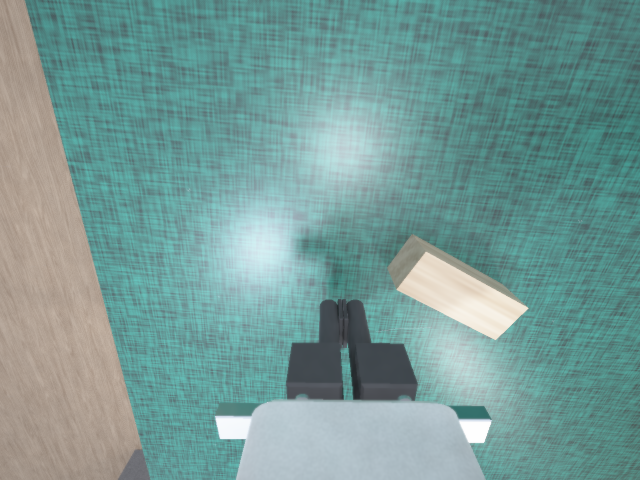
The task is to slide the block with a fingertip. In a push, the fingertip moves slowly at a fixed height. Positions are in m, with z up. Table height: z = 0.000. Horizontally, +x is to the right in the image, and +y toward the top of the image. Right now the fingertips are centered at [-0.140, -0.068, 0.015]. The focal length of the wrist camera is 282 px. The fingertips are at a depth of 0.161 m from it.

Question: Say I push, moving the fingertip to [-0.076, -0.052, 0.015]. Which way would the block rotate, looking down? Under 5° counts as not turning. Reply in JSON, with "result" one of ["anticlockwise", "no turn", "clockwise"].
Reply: {"result": "clockwise"}
